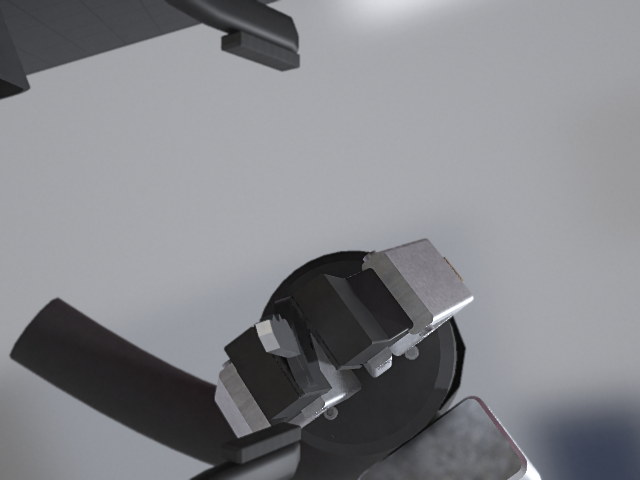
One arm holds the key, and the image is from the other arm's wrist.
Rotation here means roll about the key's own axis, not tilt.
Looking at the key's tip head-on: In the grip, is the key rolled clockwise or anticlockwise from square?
Clockwise
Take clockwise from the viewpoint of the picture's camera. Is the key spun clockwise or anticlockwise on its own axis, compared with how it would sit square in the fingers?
Clockwise
